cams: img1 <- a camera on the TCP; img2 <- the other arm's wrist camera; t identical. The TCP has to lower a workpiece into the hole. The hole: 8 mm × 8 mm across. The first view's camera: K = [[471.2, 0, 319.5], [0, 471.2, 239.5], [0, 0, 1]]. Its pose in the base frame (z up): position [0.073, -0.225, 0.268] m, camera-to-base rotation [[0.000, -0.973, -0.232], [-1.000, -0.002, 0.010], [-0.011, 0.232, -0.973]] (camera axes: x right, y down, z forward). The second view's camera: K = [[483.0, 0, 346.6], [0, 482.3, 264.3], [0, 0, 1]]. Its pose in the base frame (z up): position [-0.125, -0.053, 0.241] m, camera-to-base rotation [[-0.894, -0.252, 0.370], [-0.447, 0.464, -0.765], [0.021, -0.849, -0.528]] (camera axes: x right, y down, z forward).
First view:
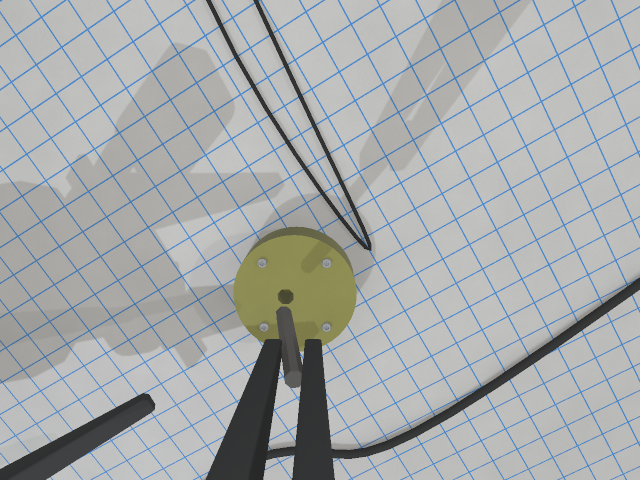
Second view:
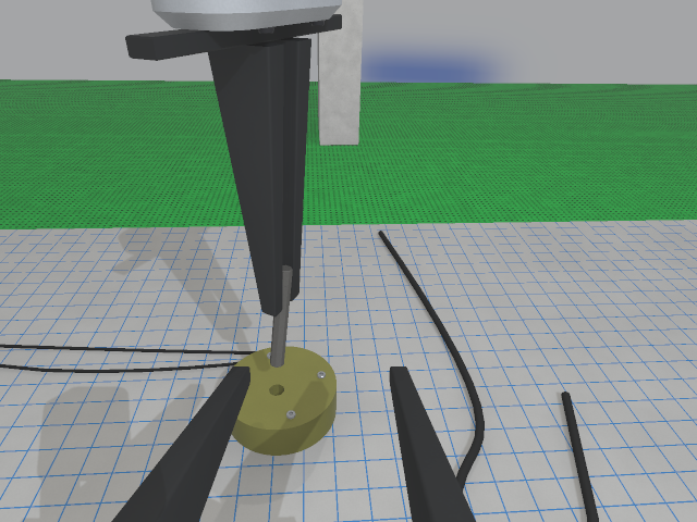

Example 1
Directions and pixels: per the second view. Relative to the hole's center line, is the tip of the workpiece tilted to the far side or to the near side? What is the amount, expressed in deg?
Near side, 6°
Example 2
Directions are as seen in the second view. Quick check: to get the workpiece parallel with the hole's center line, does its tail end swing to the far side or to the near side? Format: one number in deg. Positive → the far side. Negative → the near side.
-6
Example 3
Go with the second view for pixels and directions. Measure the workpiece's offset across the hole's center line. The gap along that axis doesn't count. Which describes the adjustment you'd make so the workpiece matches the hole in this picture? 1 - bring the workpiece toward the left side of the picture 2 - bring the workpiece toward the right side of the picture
1
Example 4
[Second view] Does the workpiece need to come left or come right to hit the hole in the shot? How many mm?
Left, 1 mm
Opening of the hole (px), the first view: [285, 296]
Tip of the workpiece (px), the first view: [283, 313]
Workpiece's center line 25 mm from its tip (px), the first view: [287, 338]
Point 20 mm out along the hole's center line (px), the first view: [282, 311]
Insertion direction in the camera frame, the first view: [0.01, -0.23, 0.97]
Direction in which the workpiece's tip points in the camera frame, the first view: [-0.14, -0.27, 0.95]
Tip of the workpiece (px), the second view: [276, 363]
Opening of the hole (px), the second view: [276, 389]
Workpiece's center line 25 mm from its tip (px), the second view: [280, 323]
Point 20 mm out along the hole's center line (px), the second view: [274, 362]
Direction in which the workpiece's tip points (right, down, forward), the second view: [-0.13, 0.90, 0.42]
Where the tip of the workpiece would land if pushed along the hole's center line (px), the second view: [278, 389]
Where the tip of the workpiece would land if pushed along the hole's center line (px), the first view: [286, 298]
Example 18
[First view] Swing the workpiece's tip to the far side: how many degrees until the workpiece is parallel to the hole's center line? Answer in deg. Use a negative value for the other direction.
1
